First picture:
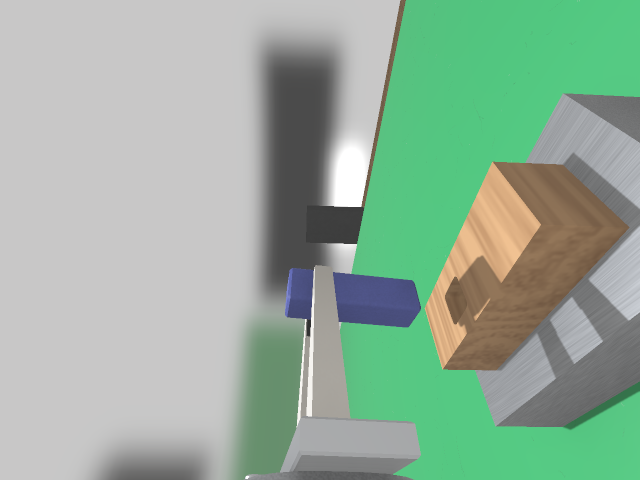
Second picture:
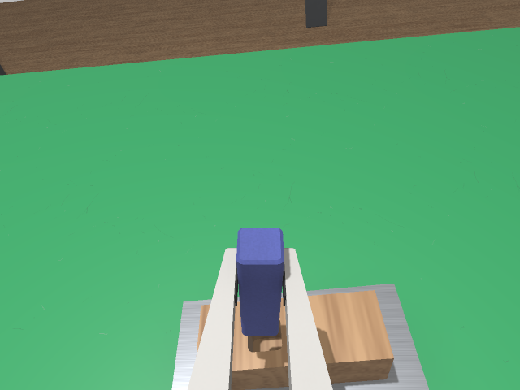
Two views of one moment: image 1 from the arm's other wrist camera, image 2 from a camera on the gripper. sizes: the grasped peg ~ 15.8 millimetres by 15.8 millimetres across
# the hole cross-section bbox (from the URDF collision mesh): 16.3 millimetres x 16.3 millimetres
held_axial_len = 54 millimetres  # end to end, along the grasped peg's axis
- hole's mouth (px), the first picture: (455, 300)
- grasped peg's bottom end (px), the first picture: (411, 304)
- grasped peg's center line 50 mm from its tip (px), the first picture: (296, 293)
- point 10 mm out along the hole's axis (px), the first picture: (432, 299)
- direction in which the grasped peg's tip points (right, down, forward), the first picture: [0.99, 0.11, 0.12]
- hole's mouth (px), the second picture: (264, 334)
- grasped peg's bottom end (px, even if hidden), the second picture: (260, 319)
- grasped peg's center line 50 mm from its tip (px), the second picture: (260, 250)
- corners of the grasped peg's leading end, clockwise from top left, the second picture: (245, 305), (275, 305), (276, 334), (244, 334)
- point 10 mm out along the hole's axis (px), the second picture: (262, 324)
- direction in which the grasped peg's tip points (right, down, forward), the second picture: [0.00, 0.71, 0.71]
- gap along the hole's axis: 20 mm
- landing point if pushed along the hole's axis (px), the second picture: (264, 339)
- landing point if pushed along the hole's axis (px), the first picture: (457, 305)
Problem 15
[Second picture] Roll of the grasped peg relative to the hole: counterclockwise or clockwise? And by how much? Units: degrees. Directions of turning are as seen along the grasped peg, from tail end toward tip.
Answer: clockwise, 2 degrees
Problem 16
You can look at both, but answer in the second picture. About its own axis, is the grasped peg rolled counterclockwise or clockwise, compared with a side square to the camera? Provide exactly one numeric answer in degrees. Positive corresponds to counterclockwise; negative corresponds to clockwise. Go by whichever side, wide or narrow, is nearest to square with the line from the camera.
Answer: 0
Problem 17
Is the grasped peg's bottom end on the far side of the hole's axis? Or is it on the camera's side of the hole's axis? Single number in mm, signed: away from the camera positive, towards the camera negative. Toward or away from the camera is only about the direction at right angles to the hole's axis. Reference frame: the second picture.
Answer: -2
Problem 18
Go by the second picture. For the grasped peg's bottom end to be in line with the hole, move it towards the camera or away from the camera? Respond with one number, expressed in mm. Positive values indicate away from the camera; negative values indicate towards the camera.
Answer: 2
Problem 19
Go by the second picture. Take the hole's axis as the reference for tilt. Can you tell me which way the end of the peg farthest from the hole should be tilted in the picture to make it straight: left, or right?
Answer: Left
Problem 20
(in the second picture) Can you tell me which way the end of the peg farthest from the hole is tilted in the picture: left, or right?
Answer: Right
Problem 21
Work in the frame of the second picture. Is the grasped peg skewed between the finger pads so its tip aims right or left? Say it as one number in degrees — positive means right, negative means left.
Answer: 0
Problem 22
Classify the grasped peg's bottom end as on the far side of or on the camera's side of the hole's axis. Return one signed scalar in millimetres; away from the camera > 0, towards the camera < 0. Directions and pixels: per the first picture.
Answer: -2
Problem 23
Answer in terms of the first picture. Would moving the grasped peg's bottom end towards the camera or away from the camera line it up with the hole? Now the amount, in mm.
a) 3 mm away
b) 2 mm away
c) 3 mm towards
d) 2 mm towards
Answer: b
